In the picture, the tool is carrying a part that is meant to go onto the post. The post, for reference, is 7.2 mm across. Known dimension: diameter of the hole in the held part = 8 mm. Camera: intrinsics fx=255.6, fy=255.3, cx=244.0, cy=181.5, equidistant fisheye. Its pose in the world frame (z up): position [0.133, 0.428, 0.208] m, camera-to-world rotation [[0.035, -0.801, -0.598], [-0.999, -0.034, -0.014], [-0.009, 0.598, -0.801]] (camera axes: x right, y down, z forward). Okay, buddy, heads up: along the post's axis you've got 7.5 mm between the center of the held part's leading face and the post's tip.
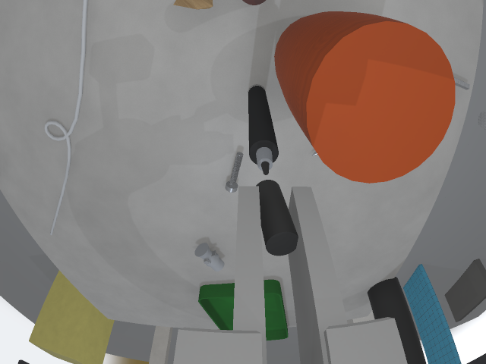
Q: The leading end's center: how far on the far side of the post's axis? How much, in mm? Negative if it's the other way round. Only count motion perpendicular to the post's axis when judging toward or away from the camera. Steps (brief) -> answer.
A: Leading end at [266, 190], post at [266, 172]
Gap along the axis ≈ 7.5 mm
Pushed straight on, it lands at [265, 179]
Its miss has a component of 6.2 px away from the camera
Scale that way ≈ 2.01 px/mm
Offset = 6.2 / 2.01 = 3.1 mm
Answer: 3.1
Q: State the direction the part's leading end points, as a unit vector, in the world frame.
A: [-0.08, 0.10, -0.99]
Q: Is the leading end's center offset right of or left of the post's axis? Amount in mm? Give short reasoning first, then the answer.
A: Leading end at [266, 190], post at [266, 172]
Gap along the axis ≈ 7.5 mm
Pushed straight on, it lands at [265, 179]
Its miss has a component of 0.9 px left
Scale that way ≈ 2.47 px/mm
Offset = 0.9 / 2.47 = 0.4 mm
Answer: left, 0.4 mm
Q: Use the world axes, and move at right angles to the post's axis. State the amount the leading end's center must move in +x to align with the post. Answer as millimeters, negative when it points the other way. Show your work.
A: Move right ≈ 0.4 mm, along [0.17, -0.99, 0.00]
Move away from the camera ≈ -3.1 mm, along [-0.99, -0.17, 0.00]
x: 0.4 × 0.17 + -3.1 × -0.99 = 3.1 mm
Answer: 3.1
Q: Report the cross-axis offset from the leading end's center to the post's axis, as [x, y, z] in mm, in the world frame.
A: [3.1, 0.2, 0.0]
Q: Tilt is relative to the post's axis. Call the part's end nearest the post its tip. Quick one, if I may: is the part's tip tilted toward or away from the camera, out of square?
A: Away
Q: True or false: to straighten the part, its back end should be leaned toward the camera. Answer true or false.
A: false
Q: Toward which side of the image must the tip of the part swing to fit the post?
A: Right
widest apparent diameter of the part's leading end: 27 px
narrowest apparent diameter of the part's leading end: 22 px
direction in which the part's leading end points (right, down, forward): [-0.10, -0.53, 0.84]
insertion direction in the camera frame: [0.01, -0.60, 0.80]
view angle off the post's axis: 35°
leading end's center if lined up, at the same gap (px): [267, 184]
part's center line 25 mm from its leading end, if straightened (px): [271, 240]
